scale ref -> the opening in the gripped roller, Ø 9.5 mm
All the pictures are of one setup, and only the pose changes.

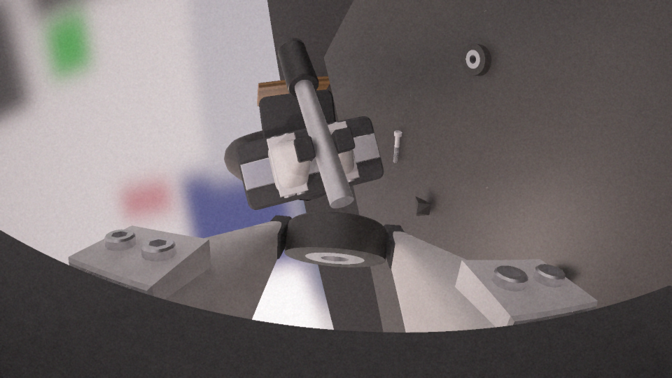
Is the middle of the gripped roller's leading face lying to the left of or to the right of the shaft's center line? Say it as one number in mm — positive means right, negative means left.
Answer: -4.4
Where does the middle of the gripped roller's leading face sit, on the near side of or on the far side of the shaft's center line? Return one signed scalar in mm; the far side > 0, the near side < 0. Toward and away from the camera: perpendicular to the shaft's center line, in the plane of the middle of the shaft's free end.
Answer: 2.4
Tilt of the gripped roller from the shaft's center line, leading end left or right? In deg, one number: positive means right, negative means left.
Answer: 21
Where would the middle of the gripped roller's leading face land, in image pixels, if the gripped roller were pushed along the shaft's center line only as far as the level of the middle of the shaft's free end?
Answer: (331, 208)
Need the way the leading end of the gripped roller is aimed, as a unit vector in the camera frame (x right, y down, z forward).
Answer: [0.08, -0.91, 0.41]

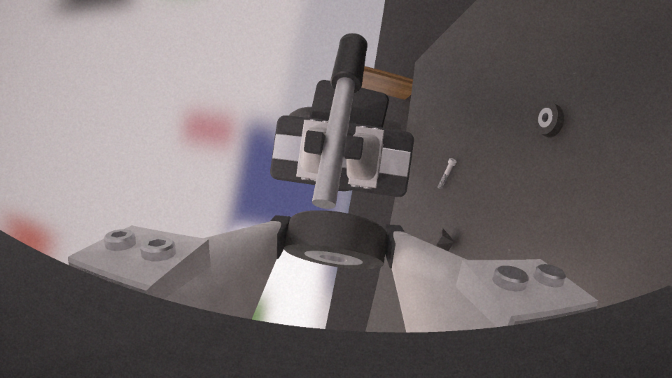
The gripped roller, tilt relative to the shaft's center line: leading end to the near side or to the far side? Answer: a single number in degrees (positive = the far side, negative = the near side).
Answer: 0
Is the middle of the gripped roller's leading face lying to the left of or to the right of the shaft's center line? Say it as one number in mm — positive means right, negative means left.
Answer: 6.5
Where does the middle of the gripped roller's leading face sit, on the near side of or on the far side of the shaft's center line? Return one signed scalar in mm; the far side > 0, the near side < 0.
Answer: -0.5
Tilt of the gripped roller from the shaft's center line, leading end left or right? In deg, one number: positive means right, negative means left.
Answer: 0
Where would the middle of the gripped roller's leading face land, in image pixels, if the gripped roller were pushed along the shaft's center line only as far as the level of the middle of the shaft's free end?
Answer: (341, 206)
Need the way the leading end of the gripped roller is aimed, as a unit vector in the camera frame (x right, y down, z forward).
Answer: [0.15, -0.90, 0.42]

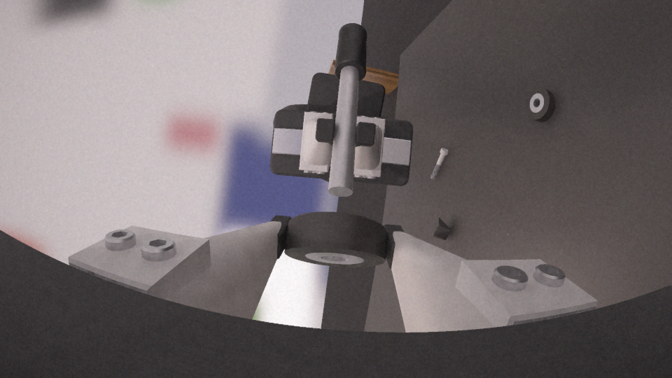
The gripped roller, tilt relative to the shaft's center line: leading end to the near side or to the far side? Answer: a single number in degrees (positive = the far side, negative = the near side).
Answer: 0
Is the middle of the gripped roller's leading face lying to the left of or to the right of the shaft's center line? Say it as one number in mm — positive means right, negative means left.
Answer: 0.0
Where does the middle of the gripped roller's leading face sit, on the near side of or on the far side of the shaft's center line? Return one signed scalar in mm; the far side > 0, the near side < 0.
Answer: 3.6
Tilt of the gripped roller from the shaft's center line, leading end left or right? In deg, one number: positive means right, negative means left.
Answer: 0
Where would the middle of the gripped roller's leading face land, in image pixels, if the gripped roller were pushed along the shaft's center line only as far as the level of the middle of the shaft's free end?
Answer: (340, 195)
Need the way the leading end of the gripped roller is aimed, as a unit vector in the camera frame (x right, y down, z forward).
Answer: [0.08, -0.91, 0.41]

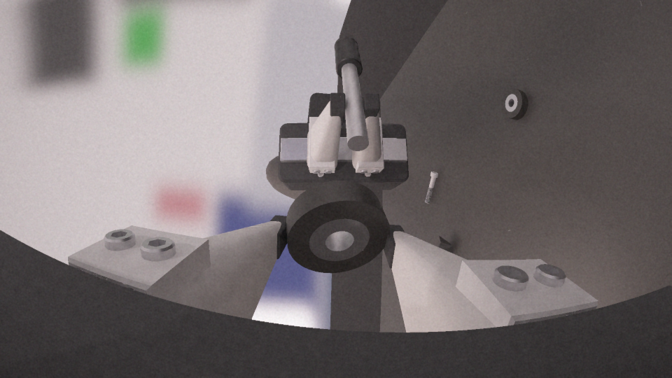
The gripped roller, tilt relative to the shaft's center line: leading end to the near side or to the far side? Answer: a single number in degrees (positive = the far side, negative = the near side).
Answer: 16
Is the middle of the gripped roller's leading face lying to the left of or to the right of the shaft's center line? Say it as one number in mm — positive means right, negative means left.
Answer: -10.8
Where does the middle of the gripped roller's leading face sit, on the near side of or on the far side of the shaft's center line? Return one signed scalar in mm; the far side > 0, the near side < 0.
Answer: 6.9
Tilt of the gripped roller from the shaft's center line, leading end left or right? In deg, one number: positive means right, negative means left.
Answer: -9
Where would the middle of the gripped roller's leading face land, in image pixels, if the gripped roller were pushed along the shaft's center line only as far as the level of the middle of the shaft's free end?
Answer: (333, 157)
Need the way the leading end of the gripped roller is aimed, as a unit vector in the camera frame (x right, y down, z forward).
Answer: [-0.16, -0.59, 0.80]

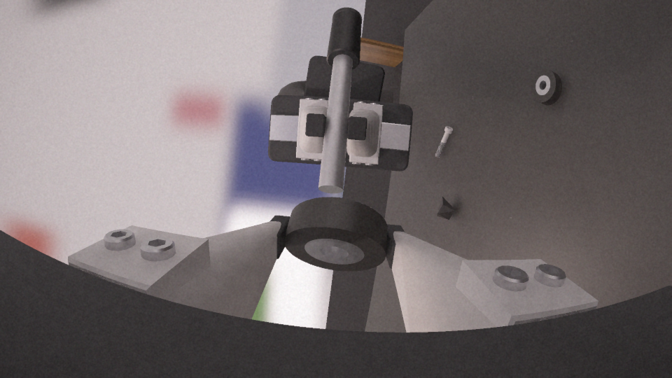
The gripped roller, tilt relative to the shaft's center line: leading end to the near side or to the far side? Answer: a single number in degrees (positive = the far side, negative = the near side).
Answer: 18
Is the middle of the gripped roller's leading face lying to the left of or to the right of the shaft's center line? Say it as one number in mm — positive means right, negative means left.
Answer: 3.9
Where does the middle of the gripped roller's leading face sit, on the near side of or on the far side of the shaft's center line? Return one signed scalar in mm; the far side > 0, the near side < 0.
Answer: 3.5
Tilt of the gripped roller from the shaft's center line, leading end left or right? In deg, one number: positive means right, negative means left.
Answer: 4
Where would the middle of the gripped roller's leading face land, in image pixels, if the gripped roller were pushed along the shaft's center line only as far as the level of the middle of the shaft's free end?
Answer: (341, 193)
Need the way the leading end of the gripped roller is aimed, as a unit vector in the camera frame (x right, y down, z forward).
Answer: [0.14, -0.79, 0.59]
